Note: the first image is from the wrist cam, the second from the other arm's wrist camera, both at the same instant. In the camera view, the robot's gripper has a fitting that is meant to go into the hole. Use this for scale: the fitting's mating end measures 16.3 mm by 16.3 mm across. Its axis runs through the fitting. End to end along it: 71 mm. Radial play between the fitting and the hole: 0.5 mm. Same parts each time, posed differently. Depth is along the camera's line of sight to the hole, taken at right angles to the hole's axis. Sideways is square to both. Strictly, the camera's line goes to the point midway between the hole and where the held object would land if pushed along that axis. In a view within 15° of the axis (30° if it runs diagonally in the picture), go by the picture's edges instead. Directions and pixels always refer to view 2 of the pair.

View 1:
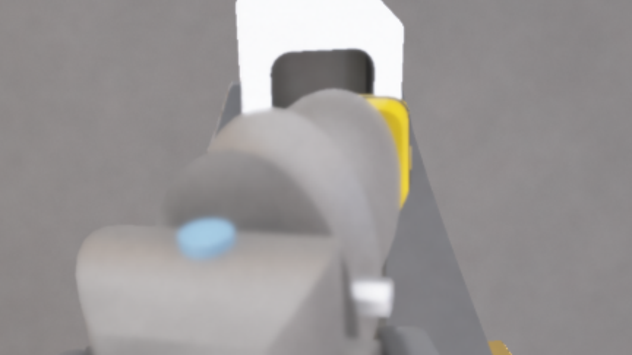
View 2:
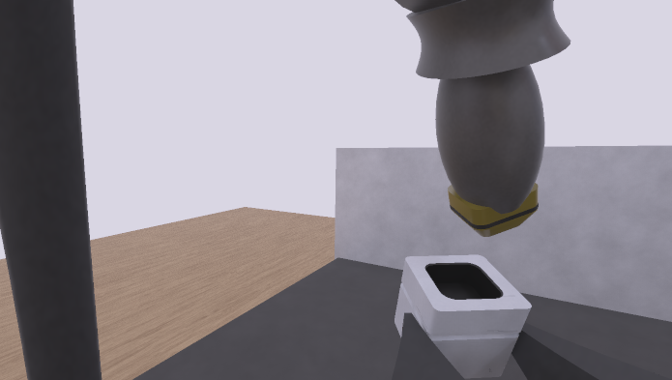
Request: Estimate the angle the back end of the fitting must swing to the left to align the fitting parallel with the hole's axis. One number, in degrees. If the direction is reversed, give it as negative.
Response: -16

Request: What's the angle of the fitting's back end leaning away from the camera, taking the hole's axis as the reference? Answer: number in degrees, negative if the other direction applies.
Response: -14

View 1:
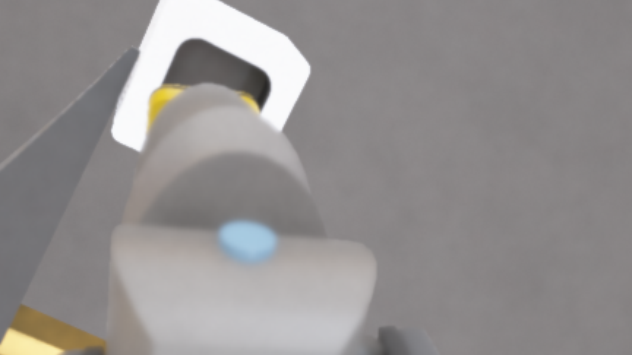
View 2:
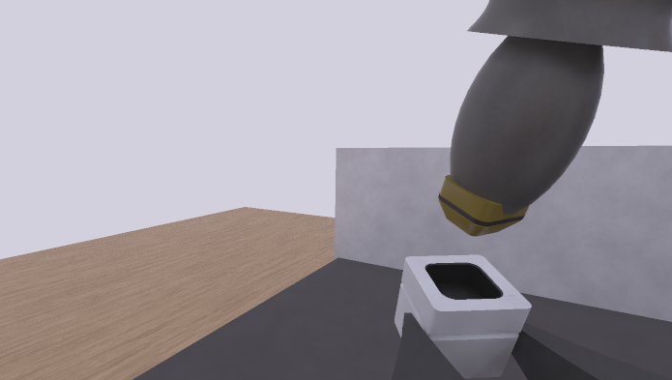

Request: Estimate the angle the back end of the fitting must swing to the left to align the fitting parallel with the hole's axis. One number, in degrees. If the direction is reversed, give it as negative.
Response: 7

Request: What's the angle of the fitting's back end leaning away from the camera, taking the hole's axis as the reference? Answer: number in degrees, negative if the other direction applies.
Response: -3

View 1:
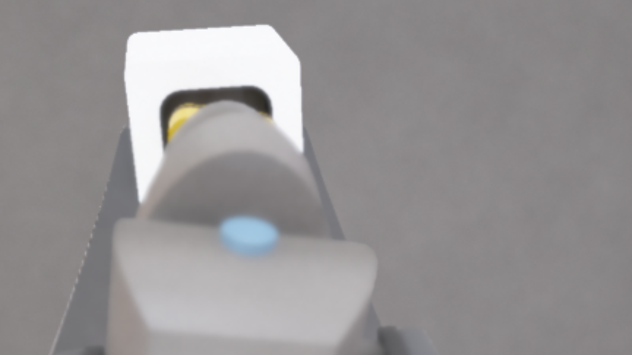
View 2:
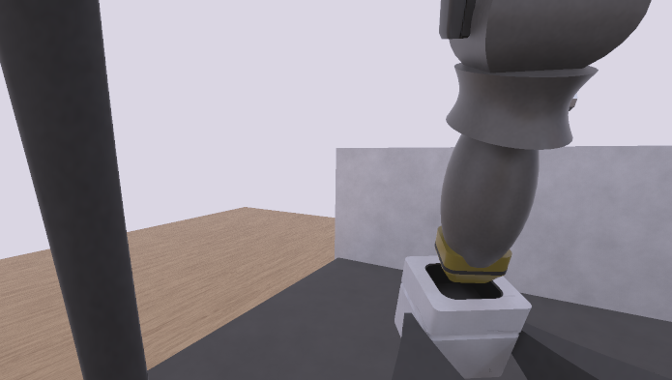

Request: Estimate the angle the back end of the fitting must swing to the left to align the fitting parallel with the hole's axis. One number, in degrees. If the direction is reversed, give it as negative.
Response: -2

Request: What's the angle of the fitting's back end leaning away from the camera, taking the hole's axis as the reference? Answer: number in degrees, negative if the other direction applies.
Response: -5

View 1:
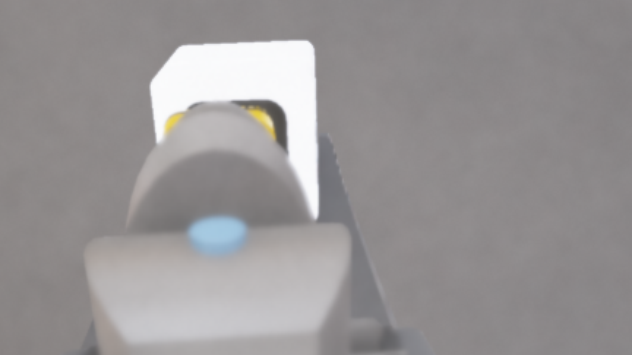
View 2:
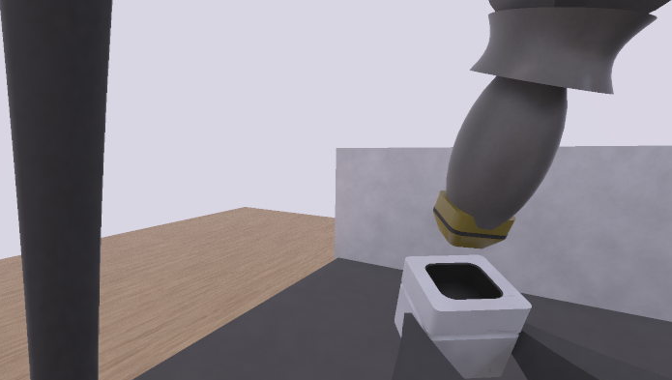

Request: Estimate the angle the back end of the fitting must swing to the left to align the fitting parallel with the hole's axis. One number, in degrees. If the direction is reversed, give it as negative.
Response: 7

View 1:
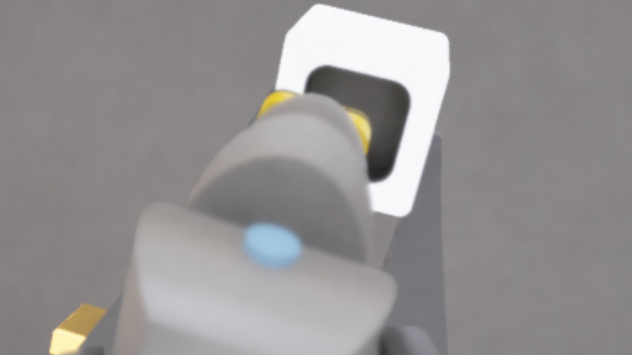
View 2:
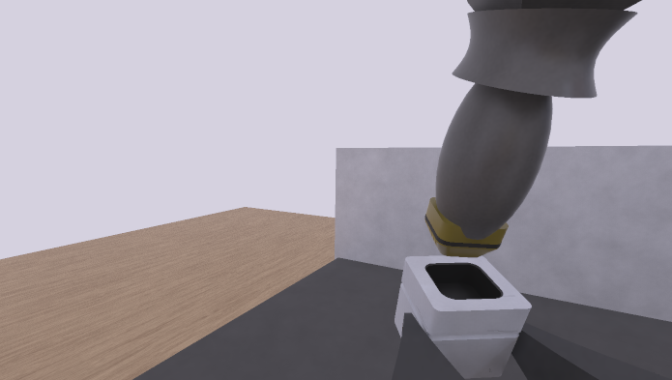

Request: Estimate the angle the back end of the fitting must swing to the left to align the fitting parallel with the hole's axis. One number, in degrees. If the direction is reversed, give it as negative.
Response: 4

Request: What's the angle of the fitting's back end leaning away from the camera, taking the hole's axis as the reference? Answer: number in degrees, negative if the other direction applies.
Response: -3

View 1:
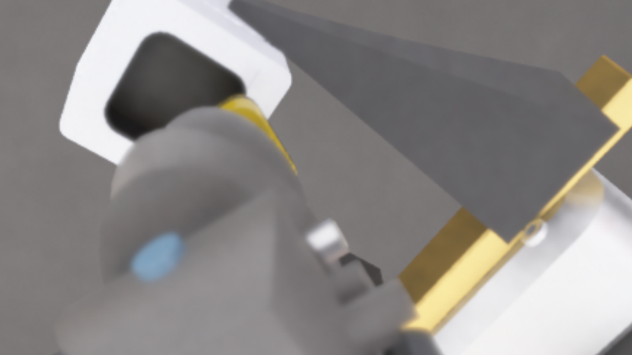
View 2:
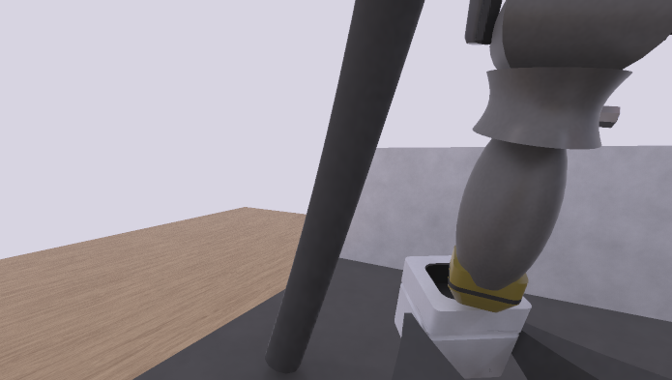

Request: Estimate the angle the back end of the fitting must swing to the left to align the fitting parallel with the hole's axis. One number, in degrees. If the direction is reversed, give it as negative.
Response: 0

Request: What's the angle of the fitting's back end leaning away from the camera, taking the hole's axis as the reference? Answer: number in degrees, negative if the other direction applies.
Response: 4
